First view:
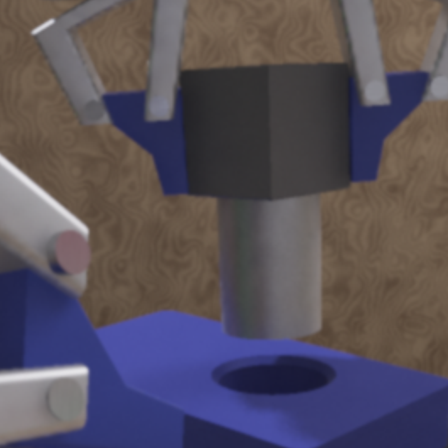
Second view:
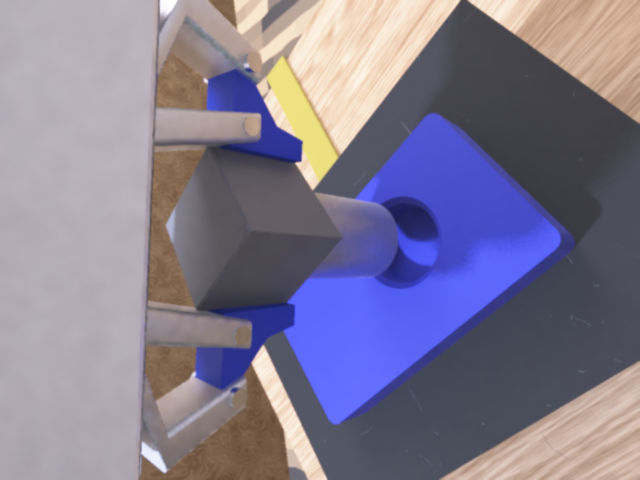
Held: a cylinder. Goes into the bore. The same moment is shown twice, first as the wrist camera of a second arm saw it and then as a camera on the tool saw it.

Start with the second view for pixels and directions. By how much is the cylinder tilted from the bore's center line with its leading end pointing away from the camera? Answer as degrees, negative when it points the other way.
-3

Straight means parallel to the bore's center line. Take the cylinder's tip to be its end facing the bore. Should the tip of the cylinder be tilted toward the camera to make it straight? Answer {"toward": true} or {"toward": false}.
{"toward": false}

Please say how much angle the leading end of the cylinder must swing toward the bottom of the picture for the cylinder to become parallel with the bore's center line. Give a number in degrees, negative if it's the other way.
1

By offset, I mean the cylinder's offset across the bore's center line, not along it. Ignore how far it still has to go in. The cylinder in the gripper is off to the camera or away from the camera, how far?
Away from the camera, 6.3 mm.

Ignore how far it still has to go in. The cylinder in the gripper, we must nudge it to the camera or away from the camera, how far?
To the camera, 6.3 mm.
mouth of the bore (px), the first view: (273, 373)
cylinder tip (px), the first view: (271, 328)
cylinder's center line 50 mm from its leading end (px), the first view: (266, 121)
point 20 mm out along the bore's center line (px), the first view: (273, 296)
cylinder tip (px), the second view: (366, 239)
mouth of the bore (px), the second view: (398, 242)
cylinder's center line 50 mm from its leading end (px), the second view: (243, 230)
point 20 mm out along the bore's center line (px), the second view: (364, 238)
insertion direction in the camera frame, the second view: [0.67, 0.07, 0.74]
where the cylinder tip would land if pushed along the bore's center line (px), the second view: (383, 241)
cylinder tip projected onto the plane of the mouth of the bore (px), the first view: (271, 366)
